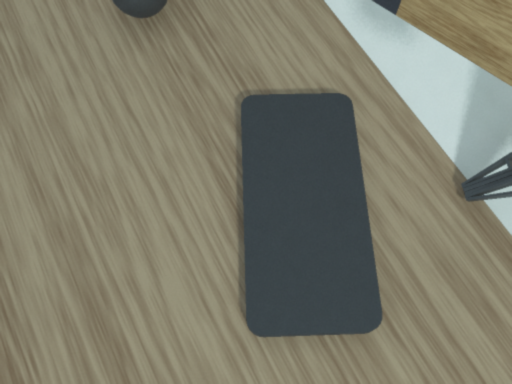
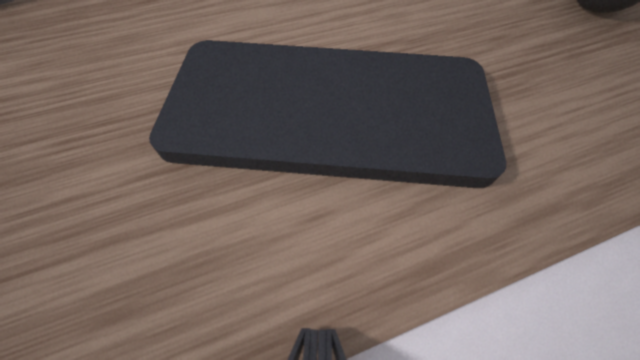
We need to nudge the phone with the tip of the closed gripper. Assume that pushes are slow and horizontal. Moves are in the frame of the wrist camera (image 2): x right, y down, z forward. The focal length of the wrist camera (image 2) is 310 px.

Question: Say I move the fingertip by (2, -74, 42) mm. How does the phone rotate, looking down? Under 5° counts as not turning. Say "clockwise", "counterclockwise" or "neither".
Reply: neither

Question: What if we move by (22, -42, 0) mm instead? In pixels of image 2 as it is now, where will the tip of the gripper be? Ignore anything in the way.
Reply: (385, 205)

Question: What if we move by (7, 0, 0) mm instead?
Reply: (340, 334)
